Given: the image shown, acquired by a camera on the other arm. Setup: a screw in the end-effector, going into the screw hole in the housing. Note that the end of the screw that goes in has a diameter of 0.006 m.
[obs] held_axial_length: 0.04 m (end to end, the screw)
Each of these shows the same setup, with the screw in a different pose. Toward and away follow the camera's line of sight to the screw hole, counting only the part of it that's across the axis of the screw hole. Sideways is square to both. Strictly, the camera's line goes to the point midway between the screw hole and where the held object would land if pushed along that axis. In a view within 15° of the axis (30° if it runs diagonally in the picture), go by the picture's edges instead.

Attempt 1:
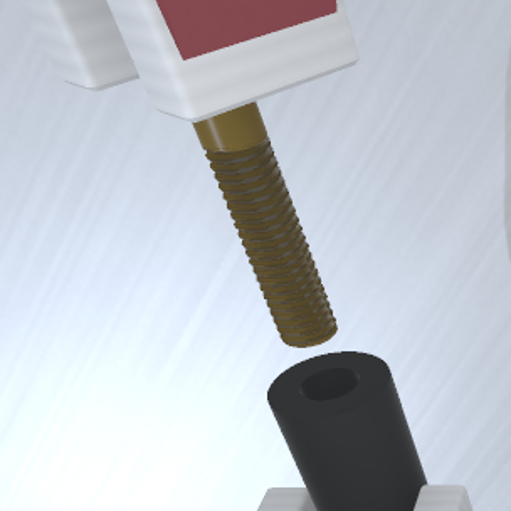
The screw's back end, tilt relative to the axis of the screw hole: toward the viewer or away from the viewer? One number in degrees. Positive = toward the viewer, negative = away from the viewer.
0
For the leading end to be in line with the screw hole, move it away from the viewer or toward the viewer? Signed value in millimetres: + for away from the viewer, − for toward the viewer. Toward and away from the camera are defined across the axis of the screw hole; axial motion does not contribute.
0
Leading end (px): (310, 334)
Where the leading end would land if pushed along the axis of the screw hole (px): (329, 383)
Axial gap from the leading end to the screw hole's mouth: 6 mm

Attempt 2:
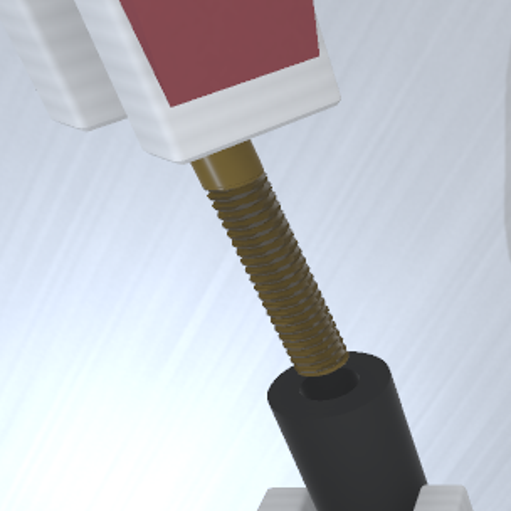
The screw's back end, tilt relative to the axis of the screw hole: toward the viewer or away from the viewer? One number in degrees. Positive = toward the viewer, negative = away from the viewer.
-4
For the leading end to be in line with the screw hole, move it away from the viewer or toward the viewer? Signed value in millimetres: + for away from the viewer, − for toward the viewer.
0
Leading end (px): (323, 363)
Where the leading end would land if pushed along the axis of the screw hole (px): (331, 383)
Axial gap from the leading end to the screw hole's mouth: 3 mm

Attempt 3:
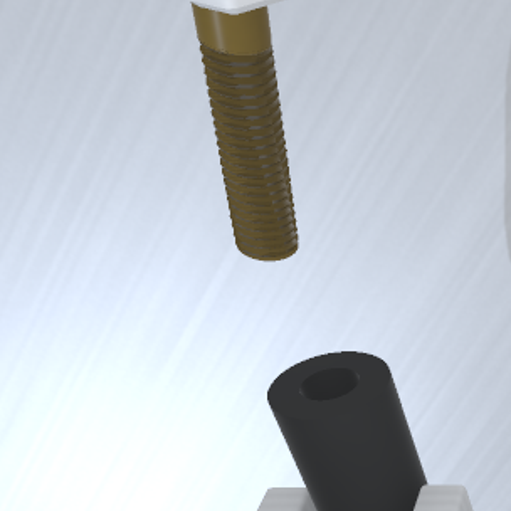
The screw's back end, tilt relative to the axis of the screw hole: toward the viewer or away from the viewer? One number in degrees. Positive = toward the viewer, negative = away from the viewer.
11
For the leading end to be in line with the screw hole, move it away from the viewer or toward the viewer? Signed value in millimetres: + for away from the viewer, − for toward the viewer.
-3
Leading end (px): (267, 245)
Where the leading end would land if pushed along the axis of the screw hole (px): (317, 372)
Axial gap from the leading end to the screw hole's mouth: 15 mm

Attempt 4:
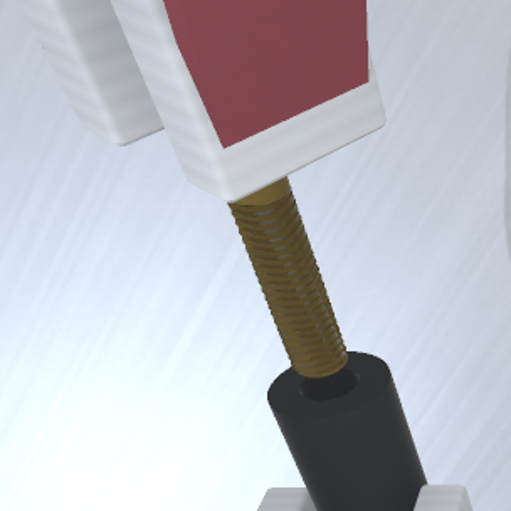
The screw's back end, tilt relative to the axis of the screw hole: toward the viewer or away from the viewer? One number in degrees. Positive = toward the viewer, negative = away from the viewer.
8
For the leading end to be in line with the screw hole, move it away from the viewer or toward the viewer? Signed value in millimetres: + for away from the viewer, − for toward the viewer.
0
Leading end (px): (320, 361)
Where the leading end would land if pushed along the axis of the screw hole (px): (329, 384)
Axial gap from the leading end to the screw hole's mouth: 3 mm

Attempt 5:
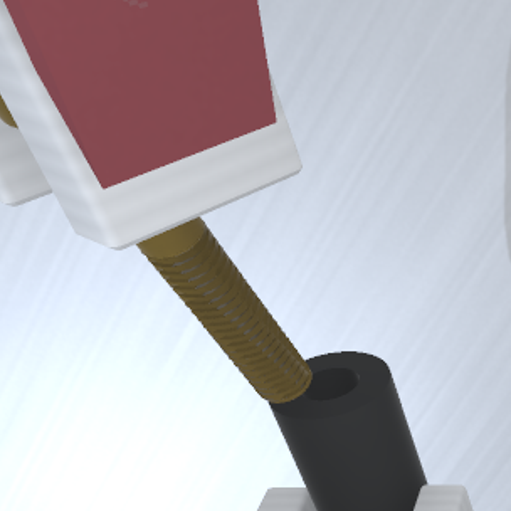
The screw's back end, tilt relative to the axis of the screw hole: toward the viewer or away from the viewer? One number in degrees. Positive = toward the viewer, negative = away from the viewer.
13
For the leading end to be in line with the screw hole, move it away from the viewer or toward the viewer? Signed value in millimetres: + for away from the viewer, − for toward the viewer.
2
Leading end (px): (285, 382)
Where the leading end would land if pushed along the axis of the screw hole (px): (294, 402)
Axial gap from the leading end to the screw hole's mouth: 3 mm
